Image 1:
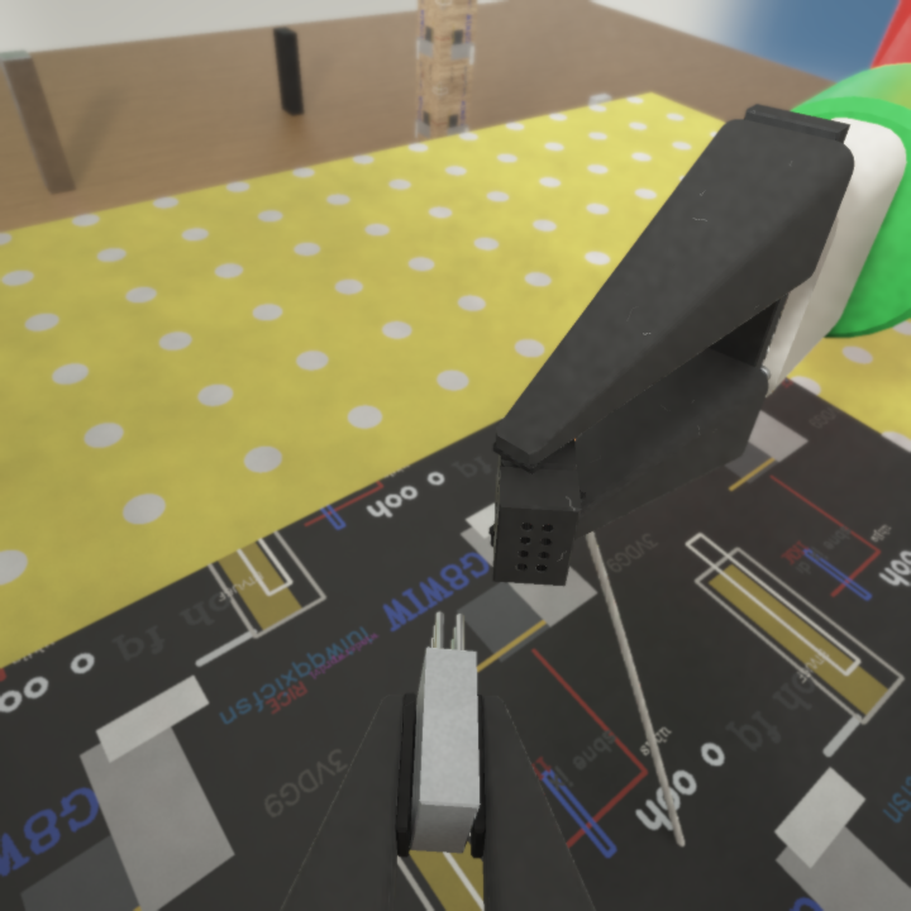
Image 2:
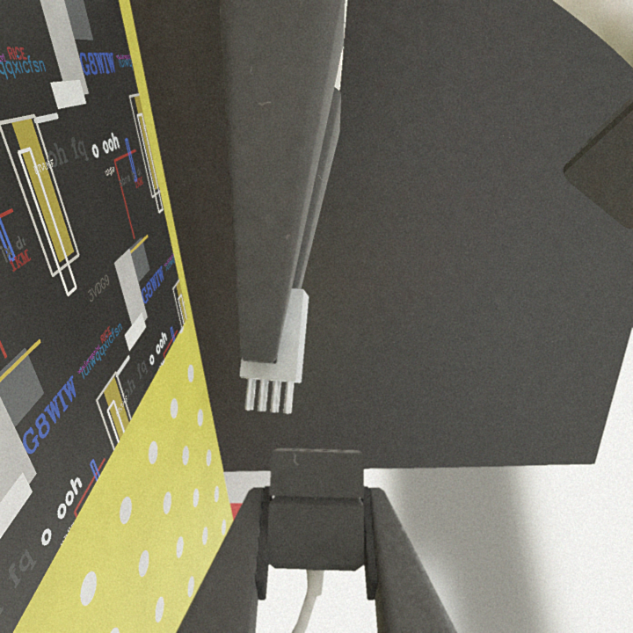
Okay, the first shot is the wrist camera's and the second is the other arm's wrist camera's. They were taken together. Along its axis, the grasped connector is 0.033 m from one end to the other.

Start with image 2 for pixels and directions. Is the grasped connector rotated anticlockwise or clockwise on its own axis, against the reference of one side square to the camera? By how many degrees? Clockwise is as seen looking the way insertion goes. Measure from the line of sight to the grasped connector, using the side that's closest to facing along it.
clockwise, 13.4°
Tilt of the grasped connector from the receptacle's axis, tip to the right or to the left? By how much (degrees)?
left, 3.1°
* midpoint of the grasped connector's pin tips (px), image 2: [267, 411]
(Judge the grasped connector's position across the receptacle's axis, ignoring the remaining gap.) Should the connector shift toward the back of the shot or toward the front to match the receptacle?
Toward the front
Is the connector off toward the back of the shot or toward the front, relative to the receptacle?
Toward the back
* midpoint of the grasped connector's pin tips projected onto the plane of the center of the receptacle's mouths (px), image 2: [266, 446]
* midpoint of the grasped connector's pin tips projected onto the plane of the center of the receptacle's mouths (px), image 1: [449, 592]
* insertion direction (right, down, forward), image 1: [0.07, -0.66, 0.74]
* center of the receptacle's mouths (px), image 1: [534, 548]
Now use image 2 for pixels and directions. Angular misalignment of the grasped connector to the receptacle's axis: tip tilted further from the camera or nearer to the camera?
further
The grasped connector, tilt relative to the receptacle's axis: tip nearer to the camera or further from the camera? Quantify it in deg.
further, 3.7°
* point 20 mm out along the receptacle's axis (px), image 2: [320, 364]
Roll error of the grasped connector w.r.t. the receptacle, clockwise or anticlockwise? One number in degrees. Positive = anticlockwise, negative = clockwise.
-6.5
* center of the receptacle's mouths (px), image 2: [318, 450]
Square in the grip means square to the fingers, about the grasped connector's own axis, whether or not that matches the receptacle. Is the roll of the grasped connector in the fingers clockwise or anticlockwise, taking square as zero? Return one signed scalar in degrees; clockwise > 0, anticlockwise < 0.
6.5
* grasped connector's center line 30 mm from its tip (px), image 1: [443, 809]
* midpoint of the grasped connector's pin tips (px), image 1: [446, 634]
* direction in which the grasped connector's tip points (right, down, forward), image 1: [0.00, -0.62, 0.78]
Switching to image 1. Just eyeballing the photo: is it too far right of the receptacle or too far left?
It's too far left.
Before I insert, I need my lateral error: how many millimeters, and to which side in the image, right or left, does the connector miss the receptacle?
14.7 mm, left
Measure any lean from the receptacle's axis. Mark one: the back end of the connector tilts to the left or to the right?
right
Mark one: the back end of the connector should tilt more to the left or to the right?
left
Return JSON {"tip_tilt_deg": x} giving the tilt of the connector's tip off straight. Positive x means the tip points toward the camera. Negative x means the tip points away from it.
{"tip_tilt_deg": -3.2}
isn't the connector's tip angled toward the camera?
no
